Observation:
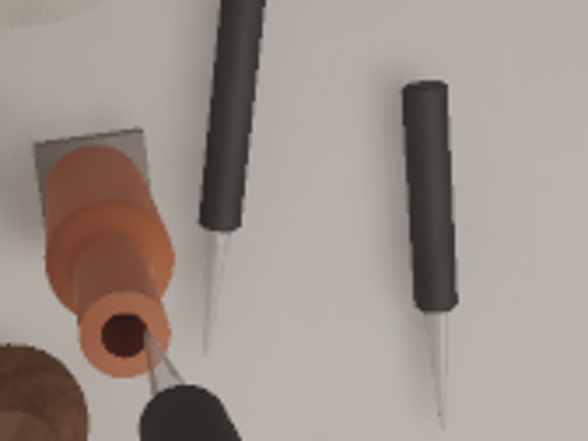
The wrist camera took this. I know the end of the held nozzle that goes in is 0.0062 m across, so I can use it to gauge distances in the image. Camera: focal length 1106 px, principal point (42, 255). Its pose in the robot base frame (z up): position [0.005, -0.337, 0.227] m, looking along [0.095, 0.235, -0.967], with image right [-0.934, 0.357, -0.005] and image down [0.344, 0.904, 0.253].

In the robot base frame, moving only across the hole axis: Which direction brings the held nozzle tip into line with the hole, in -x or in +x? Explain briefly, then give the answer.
Move right ≈ -3.2 mm, along [-0.99, 0.12, 0.00]
Move away from the camera ≈ 1.2 mm, along [0.12, 0.99, 0.00]
x: -3.2 × -0.99 + 1.2 × 0.12 = 3.3 mm
Answer: +x

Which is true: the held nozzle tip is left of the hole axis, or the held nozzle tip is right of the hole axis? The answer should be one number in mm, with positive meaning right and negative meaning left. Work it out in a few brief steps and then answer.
Tip at (147, 335), hole at (124, 335)
Gap along the axis ≈ 5.6 mm
Pushed straight in, it lands at (144, 323)
Its miss has a component of 21.5 px right
Scale that way ≈ 6.69 px/mm
Offset = 21.5 / 6.69 = 3.2 mm
Answer: +3.2

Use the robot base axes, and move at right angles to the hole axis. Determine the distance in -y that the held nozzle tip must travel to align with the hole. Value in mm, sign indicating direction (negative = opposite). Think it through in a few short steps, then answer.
Move right ≈ -3.2 mm, along [-0.99, 0.12, 0.00]
Move away from the camera ≈ 1.2 mm, along [0.12, 0.99, 0.00]
y: -3.2 × 0.12 + 1.2 × 0.99 = 0.8 mm
Answer: -0.8

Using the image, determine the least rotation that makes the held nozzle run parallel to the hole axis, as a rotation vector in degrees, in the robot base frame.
[0, 2, 0]

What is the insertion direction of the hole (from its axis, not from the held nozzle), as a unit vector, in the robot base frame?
[0.00, 0.00, -1.00]

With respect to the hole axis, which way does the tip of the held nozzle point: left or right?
Left

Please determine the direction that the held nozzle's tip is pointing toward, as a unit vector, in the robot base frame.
[0.04, 0.00, -1.00]

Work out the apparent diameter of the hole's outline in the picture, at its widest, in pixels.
48 px

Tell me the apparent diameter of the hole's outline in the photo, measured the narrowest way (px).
45 px

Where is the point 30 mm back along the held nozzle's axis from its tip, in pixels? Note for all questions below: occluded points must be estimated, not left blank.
(178, 413)

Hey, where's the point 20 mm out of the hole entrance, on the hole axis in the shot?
(134, 384)

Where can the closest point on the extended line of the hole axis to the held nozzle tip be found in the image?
(127, 347)
